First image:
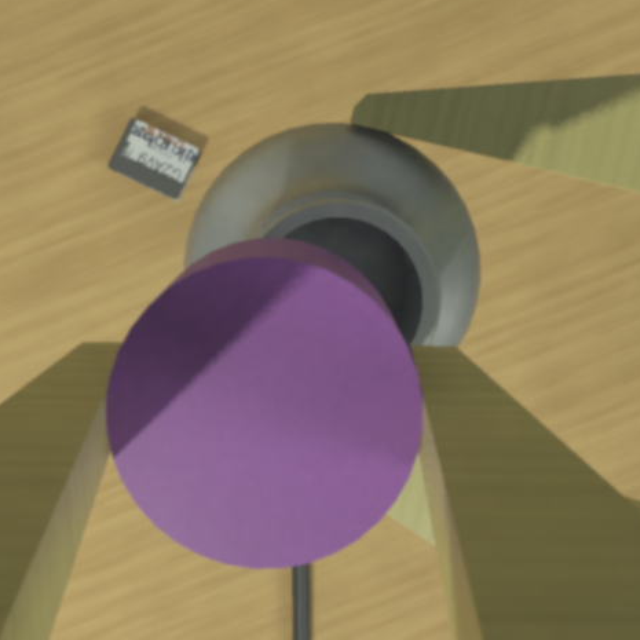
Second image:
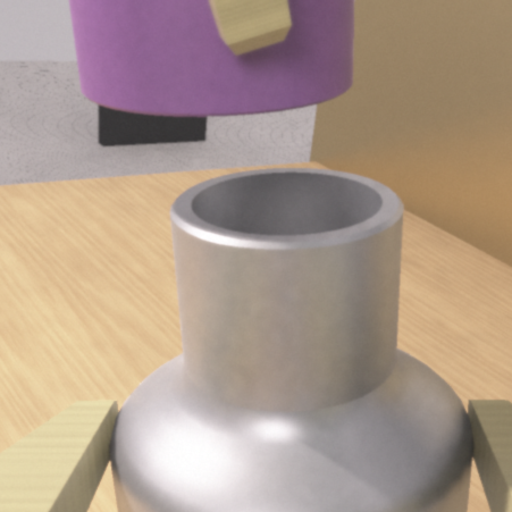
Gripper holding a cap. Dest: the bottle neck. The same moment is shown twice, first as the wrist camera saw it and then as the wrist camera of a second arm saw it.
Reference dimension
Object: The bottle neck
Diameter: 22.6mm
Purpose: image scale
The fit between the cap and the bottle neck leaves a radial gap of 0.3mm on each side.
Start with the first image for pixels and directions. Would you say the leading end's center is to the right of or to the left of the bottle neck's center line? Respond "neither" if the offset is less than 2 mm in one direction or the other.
Left
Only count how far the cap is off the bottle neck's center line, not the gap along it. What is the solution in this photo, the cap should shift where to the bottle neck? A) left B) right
B
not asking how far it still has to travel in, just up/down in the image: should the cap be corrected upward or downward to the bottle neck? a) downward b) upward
b
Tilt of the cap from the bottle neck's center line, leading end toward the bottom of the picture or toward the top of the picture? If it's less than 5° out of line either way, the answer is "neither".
neither
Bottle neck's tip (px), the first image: (337, 301)
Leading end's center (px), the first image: (271, 367)
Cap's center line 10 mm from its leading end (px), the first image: (267, 391)
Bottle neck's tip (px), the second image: (287, 200)
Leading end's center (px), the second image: (218, 85)
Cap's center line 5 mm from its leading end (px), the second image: (215, 30)
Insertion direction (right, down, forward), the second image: [0.01, 0.88, 0.48]
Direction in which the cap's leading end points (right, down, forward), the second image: [0.01, 0.88, 0.48]
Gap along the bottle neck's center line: 9.9 mm
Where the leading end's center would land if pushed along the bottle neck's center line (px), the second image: (224, 183)
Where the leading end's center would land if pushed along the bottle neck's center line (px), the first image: (274, 347)
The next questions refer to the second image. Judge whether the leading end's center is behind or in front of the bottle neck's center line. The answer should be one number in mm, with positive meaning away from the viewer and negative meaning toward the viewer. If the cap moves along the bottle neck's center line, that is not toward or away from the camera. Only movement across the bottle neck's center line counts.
6.1
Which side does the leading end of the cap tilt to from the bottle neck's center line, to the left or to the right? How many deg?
0.0°
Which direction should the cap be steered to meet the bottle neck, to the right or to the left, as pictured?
It should be steered to the right.
